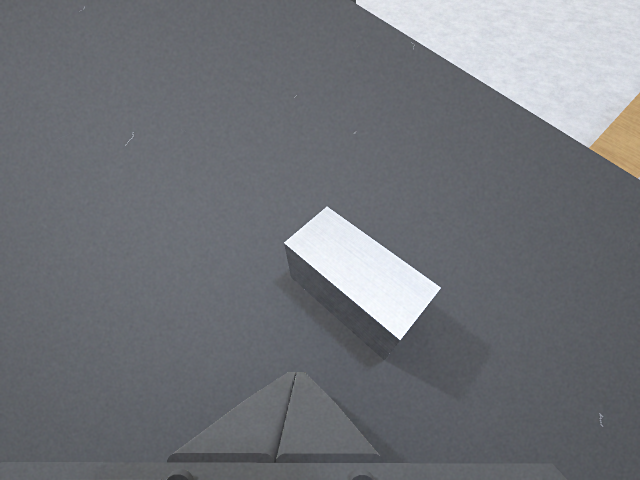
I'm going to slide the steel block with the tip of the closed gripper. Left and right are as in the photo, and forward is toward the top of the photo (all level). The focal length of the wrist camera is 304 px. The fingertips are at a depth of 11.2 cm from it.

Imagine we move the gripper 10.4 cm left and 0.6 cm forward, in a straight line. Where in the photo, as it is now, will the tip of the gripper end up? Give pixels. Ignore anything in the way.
[26, 359]

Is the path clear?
Yes
